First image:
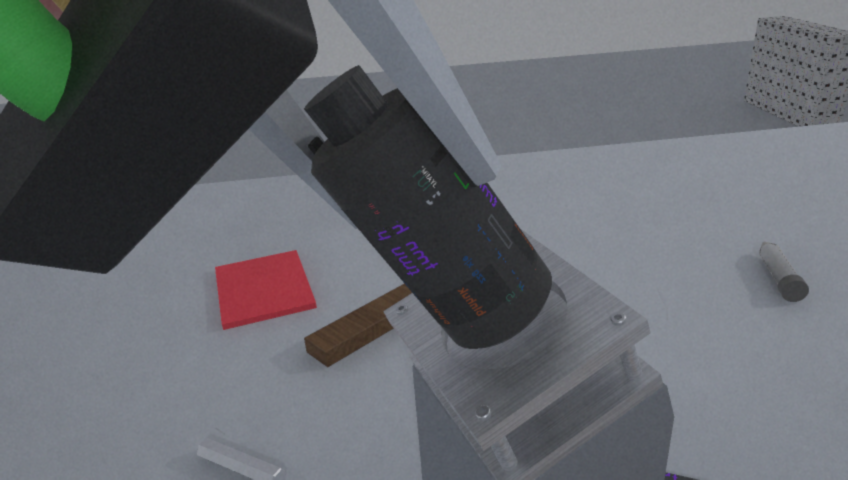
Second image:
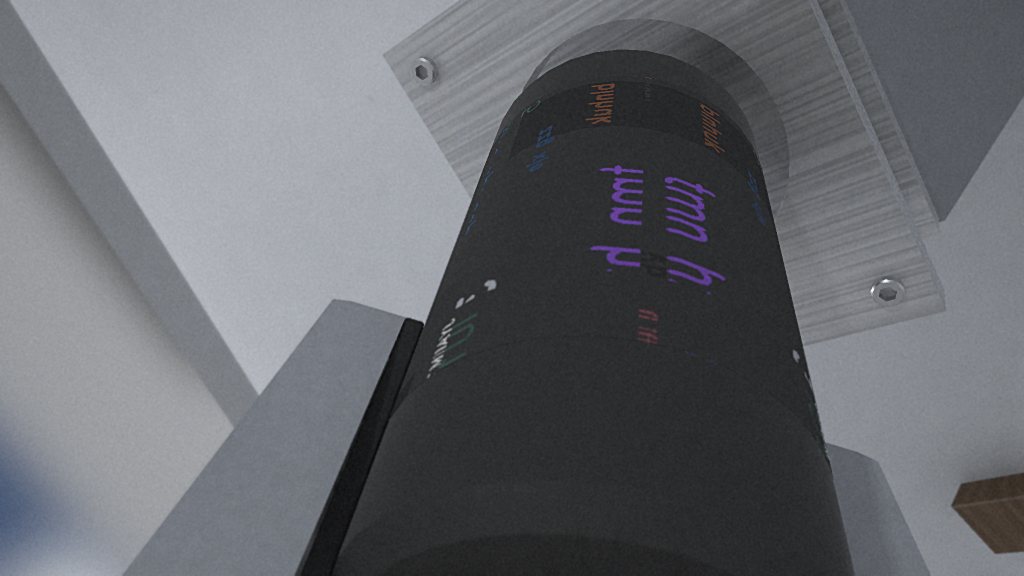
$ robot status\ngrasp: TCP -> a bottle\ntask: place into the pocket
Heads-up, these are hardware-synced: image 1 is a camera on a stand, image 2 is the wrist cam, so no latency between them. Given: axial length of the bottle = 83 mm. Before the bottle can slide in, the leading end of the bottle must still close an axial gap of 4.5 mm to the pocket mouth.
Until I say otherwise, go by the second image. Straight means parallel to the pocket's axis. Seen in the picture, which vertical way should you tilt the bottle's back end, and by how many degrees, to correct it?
Up, 4.5°
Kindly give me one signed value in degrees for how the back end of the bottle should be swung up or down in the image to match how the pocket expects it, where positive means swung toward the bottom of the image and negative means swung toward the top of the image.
-4.5°
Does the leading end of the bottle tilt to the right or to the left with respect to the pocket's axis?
left
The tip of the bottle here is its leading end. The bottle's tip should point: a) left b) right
b
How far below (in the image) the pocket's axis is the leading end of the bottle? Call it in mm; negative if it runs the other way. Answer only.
0
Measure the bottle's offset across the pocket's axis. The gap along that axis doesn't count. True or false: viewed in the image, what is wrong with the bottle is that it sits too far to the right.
False
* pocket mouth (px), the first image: (502, 317)
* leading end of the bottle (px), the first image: (502, 307)
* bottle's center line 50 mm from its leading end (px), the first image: (407, 184)
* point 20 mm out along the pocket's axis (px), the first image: (482, 270)
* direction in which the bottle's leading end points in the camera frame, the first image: [0.57, 0.72, 0.39]
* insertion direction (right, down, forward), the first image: [0.36, 0.75, 0.55]
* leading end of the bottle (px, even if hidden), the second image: (621, 172)
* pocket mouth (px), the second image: (640, 165)
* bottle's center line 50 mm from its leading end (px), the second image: (600, 442)
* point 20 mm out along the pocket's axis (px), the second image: (596, 224)
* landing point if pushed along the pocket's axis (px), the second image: (630, 160)
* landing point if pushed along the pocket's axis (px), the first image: (507, 317)
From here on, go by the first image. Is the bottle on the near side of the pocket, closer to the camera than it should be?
Yes
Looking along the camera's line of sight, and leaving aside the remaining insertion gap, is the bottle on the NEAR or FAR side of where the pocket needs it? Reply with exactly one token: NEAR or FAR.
NEAR
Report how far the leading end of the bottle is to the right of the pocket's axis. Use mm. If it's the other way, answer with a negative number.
+1
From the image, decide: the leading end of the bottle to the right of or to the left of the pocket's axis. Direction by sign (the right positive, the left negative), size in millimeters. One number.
+1
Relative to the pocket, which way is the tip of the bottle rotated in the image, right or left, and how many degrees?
Right, 12.9 degrees
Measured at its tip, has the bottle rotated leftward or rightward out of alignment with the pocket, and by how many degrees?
Rightward, 12.9°
